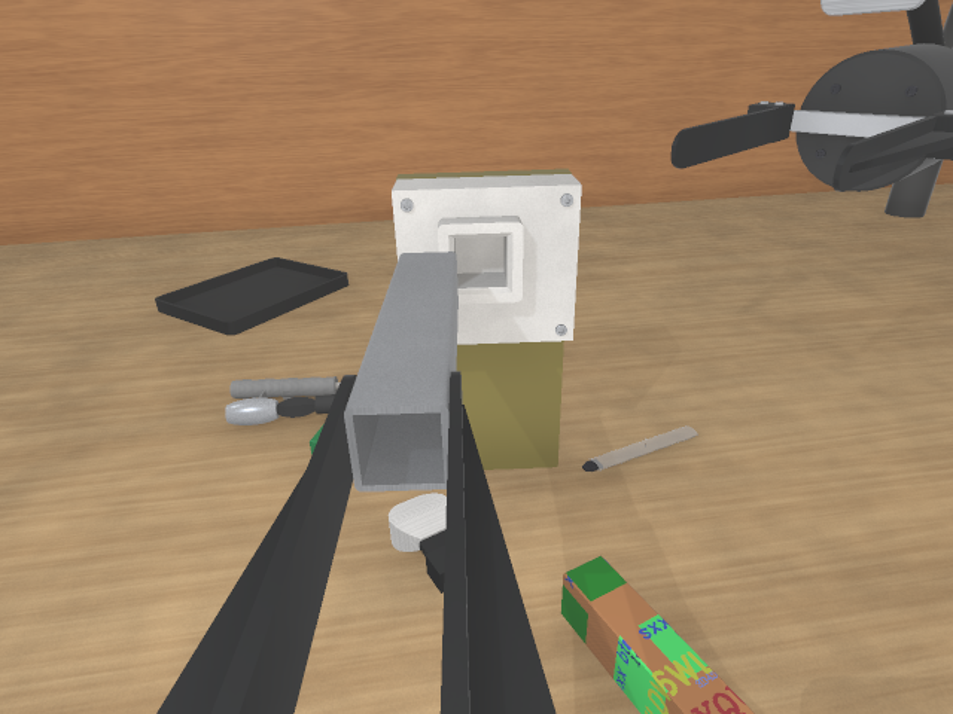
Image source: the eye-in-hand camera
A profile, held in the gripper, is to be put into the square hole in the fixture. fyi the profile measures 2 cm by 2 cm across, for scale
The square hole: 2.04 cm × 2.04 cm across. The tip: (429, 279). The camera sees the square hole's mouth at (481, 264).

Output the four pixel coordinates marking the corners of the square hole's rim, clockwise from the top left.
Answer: (453, 239), (507, 237), (507, 288), (456, 290)
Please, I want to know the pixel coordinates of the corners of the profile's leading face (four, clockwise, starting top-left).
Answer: (399, 253), (456, 251), (458, 304), (403, 306)
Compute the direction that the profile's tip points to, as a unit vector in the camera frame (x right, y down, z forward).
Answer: [-0.02, -0.44, 0.90]
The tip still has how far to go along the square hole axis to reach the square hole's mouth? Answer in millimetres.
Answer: 19 mm
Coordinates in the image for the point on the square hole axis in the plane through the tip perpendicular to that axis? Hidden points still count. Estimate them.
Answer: (483, 281)
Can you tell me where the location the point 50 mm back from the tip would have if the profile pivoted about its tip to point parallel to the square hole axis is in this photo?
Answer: (421, 340)
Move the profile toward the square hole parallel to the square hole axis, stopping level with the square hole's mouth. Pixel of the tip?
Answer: (431, 263)
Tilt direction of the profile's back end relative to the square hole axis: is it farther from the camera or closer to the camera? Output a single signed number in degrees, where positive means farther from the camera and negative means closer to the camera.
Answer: -1
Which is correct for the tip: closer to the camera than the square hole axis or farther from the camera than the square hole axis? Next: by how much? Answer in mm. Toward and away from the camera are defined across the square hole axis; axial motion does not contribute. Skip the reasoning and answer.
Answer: 0 mm
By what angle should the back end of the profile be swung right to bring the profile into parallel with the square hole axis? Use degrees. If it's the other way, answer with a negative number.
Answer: +1
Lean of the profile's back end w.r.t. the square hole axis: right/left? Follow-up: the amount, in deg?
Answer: Left, 1 deg
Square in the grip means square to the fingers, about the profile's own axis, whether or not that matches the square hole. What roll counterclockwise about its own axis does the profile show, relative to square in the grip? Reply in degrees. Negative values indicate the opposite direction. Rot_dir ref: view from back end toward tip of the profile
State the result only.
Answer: 0
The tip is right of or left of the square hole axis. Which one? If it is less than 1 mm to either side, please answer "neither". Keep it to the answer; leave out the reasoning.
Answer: Left
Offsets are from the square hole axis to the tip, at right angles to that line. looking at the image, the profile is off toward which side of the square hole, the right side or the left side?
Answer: the left side
